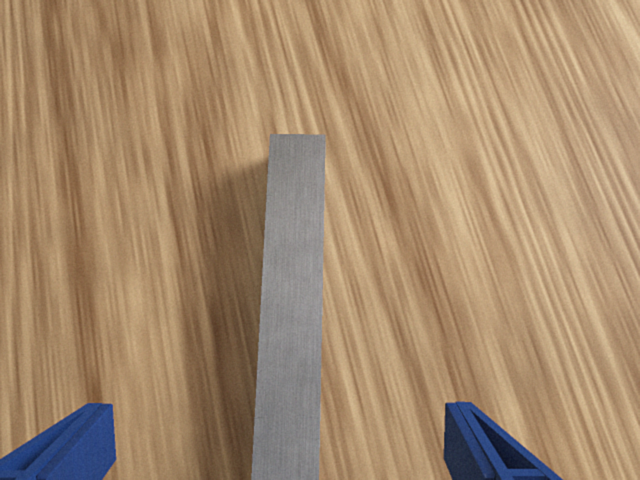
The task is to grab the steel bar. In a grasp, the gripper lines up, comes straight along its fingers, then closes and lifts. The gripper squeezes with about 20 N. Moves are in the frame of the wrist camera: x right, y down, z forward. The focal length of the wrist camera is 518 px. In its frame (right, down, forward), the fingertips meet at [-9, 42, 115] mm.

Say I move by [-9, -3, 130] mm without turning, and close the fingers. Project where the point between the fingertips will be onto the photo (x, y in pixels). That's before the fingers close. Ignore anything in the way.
[281, 324]

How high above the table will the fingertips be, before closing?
17 mm

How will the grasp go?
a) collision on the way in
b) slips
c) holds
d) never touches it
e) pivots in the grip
c
